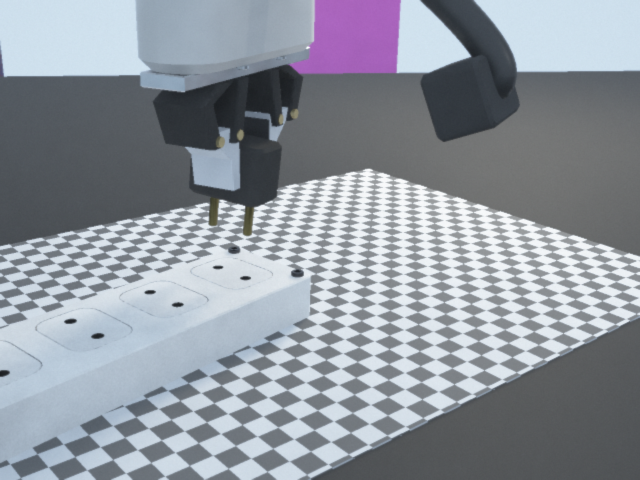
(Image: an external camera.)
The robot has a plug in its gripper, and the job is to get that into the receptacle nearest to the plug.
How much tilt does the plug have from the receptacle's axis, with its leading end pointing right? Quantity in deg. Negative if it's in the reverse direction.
-5

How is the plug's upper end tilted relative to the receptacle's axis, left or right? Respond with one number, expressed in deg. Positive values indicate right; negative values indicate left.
+5

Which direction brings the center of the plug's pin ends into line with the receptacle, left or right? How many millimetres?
Right, 0.6 mm

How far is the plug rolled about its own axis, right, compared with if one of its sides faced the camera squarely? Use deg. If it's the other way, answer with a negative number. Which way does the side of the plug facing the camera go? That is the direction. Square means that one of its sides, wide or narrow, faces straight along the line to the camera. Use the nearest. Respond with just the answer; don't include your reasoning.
-30

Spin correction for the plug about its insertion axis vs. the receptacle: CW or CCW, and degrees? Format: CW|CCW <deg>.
CW 15

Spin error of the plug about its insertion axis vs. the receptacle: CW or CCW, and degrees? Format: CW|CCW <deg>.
CCW 15

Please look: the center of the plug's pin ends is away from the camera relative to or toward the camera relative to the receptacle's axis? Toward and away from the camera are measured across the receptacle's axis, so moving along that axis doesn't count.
Away

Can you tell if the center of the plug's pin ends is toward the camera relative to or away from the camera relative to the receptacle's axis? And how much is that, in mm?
Away, 4.2 mm
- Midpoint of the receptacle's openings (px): (231, 272)
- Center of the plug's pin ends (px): (229, 230)
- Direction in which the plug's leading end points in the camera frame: [-0.12, 0.93, 0.34]
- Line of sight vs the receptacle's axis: 67 degrees

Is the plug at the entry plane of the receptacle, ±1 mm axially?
No
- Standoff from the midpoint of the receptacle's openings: 19.9 mm
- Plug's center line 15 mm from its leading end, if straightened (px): (229, 199)
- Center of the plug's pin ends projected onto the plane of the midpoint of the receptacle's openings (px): (230, 269)
